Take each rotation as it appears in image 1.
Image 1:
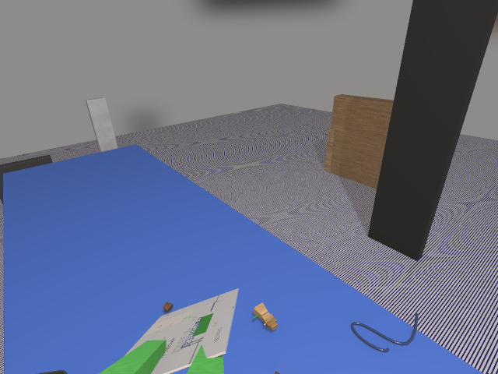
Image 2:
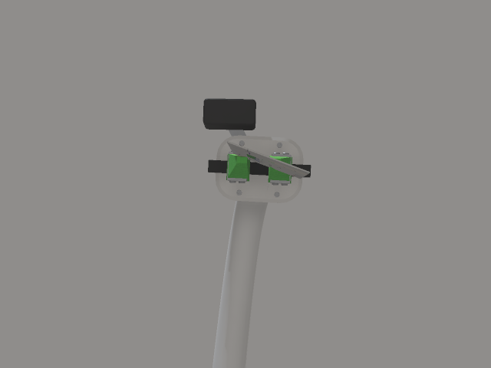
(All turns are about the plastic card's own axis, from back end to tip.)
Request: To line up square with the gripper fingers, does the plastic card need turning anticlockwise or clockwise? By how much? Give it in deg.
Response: 18° clockwise
